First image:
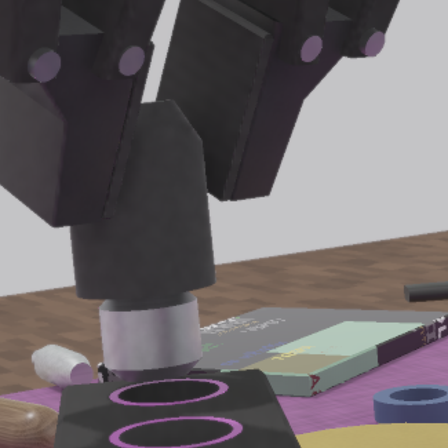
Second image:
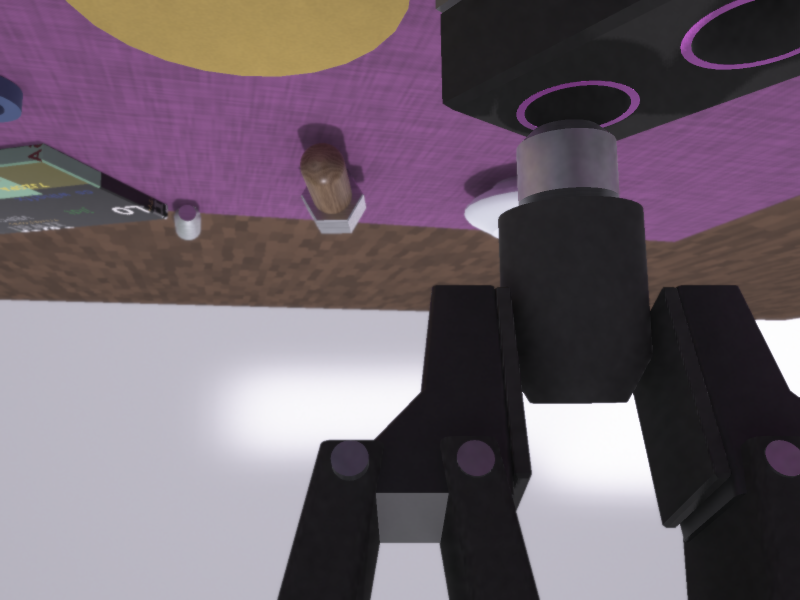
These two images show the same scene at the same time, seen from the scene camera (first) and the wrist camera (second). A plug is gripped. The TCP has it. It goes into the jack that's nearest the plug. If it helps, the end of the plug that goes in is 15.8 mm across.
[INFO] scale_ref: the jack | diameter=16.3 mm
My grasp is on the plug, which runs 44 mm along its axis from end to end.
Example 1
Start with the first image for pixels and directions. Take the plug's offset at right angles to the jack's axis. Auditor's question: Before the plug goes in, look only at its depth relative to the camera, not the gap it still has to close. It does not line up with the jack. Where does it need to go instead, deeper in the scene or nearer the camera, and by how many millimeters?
Nearer the camera, 3.9 mm
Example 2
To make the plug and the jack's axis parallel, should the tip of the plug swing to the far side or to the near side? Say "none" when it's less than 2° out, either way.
none
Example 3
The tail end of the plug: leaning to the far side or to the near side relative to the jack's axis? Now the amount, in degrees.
Far side, 1°
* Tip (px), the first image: (155,374)
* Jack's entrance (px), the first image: (168,391)
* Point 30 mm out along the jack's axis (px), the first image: (153,203)
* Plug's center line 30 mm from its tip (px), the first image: (136,189)
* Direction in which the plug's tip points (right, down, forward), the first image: [0.10, 0.99, 0.01]
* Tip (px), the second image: (564,132)
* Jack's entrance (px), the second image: (576,109)
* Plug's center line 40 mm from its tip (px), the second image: (576,378)
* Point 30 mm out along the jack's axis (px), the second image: (587,296)
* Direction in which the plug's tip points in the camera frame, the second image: [-0.01, -0.99, 0.14]
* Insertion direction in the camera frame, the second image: [-0.01, -0.99, 0.16]
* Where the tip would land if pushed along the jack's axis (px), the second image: (564,120)
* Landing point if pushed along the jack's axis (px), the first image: (156,387)
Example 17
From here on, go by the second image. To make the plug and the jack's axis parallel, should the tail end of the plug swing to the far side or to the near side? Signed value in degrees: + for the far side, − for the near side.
-1
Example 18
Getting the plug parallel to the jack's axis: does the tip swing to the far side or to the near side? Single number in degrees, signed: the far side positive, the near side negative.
+1
